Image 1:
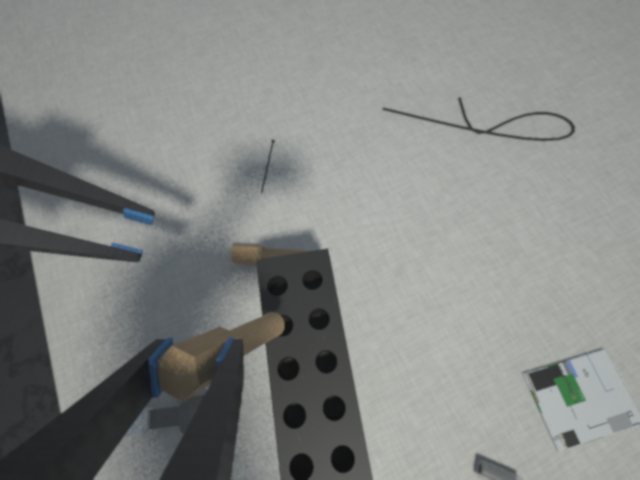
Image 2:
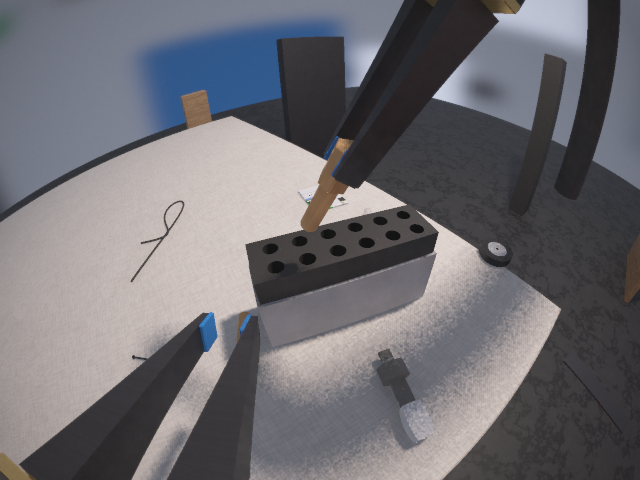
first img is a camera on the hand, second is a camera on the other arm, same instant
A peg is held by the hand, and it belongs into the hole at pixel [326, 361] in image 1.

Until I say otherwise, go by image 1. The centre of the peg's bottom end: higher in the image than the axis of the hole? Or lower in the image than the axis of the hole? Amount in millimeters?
17.7 mm higher
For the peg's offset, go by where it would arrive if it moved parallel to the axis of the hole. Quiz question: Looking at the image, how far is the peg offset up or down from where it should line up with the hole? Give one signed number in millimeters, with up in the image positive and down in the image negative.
+17.7 mm
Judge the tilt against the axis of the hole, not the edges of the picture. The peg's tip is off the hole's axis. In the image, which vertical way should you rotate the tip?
Down
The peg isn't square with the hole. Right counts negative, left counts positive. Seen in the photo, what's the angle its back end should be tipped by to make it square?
-19.4°
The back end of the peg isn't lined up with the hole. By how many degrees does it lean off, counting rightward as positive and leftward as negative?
-19.4°
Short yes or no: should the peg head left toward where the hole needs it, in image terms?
No
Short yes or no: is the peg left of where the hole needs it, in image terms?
Yes
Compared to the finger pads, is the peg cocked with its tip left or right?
right
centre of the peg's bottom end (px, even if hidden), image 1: x=274, y=323
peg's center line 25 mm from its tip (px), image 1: x=248, y=336
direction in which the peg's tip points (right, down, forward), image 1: [0.33, -0.01, 0.94]
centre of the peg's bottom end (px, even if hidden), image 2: x=308, y=225
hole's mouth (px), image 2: x=328, y=233
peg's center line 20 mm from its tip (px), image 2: x=318, y=207
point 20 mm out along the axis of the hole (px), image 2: x=327, y=214
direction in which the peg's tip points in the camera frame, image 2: [-0.34, 0.52, 0.78]
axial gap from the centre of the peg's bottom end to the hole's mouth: 31.8 mm
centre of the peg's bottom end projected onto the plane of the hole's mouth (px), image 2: x=311, y=259
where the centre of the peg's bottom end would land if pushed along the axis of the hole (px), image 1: x=280, y=330
